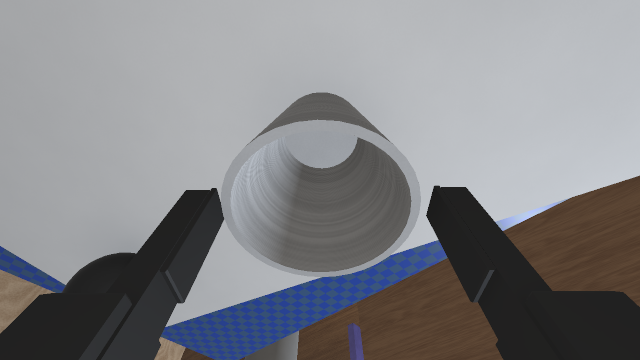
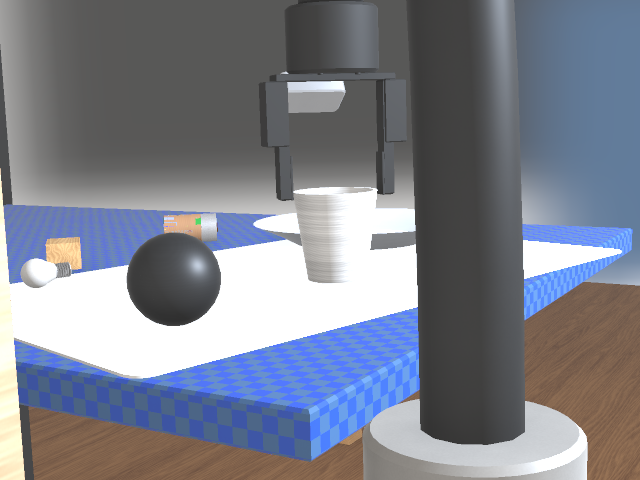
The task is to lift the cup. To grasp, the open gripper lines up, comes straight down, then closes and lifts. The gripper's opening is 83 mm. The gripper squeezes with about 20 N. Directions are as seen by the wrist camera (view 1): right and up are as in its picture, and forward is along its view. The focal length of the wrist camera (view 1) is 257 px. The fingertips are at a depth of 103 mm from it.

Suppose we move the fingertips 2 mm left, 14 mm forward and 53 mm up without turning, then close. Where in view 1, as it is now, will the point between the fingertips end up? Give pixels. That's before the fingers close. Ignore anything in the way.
(319, 82)

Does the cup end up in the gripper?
No.
